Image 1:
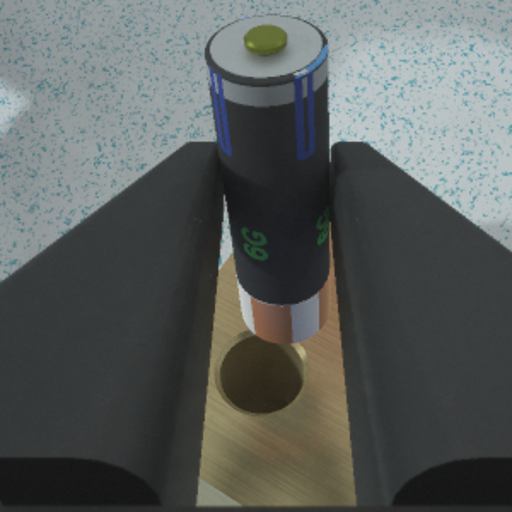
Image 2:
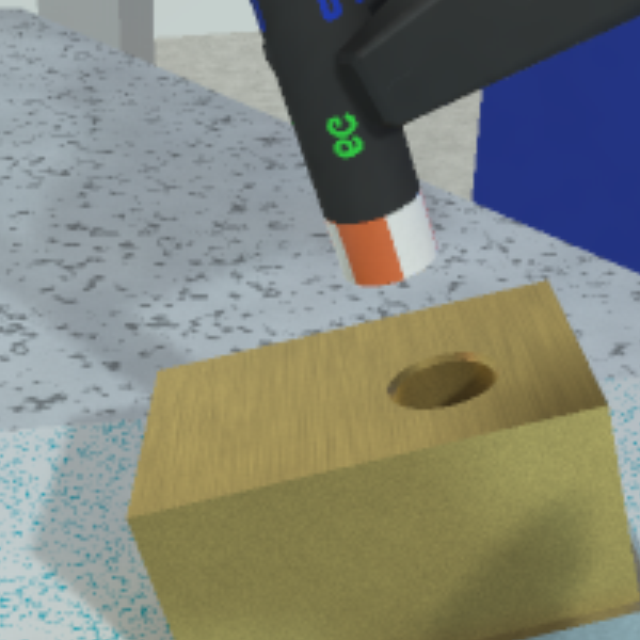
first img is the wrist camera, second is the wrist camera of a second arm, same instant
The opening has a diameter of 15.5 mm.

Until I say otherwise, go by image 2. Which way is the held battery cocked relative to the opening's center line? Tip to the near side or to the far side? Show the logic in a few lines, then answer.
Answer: If it were straight, the held battery would be seen about 69° from end-on
It's seen about 64° from end-on
Its tail end leans 69 - 64 = 5° to the near side, so its tip points to the far side
Answer: far side

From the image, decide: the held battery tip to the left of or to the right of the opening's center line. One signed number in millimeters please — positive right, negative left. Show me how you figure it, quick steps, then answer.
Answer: Tip at (391, 262), opening at (443, 379)
Gap along the axis ≈ 19.0 mm
Pushed straight in, it lands at (418, 376)
Its miss has a component of 23.4 px left
Scale that way ≈ 6.59 px/mm
Offset = 23.4 / 6.59 = 3.6 mm
Answer: -3.6

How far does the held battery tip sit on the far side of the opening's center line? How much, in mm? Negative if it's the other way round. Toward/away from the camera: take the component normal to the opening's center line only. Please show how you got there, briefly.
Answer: Image 2: tip at (391, 262), opening at (443, 379)
Image 1: tip at (285, 307), opening at (262, 370)
Let g be the gap along the axis, d the offset away from image 2's camera, and s the offset to the right in image 2
s ≈ -3.5 mm
In image 2 it looks 18.3 mm out along the axis: 0.89 g + 0.45 d = 18.3
In image 1 it looks 4.5 mm across the axis (right is positive): 0.82 d - 0.58 s = 4.5
Solving: g = 19.0 mm, d = 3.0 mm
Answer: +3.0

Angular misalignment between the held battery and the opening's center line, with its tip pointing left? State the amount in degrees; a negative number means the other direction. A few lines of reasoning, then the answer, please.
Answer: Tip at (391, 262)
30 mm back along its center line: (329, 66)
If it were straight, that would be at (341, 58)
The difference has a component of 13.4 px left
At about 7.51 px/mm, that's 13.4 / 7.51 = 1.8 mm
Its tail end leans asin(1.8 / 30) = 3° that way, so its tip points right
Answer: -3

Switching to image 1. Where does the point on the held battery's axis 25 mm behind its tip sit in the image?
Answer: (277, 198)

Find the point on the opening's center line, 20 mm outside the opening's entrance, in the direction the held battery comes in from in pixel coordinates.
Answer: (258, 312)

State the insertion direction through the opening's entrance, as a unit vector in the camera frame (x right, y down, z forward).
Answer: [0.02, 0.66, 0.75]

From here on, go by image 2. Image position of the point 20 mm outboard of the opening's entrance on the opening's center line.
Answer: (415, 258)

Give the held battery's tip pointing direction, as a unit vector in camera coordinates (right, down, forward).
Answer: [0.23, 0.80, 0.55]

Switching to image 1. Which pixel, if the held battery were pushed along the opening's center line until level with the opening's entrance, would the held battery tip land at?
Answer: (286, 362)

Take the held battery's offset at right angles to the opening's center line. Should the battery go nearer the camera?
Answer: Yes

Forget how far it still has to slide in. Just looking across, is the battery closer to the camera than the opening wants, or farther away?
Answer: farther away
